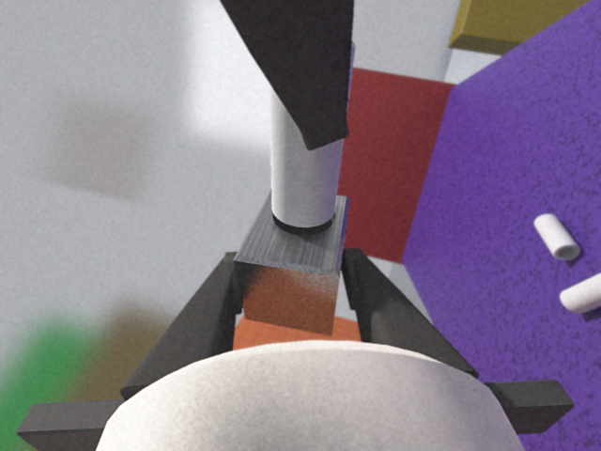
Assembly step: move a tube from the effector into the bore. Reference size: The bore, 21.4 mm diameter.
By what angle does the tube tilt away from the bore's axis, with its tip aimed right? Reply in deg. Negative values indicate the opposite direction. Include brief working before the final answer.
Tip at (303, 207)
20 mm back along its center line: (306, 152)
If it were straight, that would be at (303, 153)
The difference has a component of 2.4 px right
At about 3.41 px/mm, that's 2.4 / 3.41 = 0.7 mm
Its rear end leans asin(0.7 / 20) = 2° that way, so its tip points left
Final answer: -2
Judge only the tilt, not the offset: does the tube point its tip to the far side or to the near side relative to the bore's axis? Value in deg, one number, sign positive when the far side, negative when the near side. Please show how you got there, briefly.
If it were straight, the tube would be seen about 52° from end-on
It's seen about 55° from end-on
Its rear end leans 55 - 52 = 3° to the far side, so its tip points to the near side
Final answer: -3
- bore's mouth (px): (304, 214)
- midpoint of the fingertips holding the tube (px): (313, 116)
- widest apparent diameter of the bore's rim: 63 px
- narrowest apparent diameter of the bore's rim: 40 px
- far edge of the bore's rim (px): (304, 195)
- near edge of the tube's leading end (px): (303, 227)
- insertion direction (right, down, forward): [0.01, 0.78, 0.63]
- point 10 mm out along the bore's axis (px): (304, 189)
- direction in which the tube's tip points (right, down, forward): [-0.03, 0.80, 0.59]
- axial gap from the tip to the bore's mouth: 2.8 mm
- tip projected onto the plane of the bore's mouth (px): (303, 214)
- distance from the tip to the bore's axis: 0.3 mm
